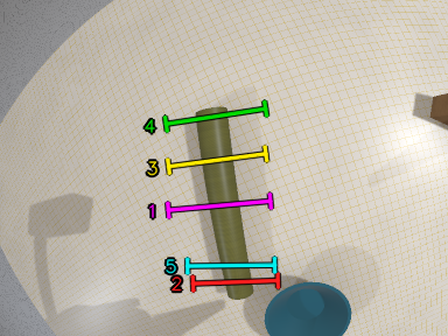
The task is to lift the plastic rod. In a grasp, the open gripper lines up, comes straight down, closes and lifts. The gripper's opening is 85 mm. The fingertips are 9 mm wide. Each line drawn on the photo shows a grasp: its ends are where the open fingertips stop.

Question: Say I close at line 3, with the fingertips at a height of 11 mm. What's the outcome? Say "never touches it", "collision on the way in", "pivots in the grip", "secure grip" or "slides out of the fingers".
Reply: secure grip
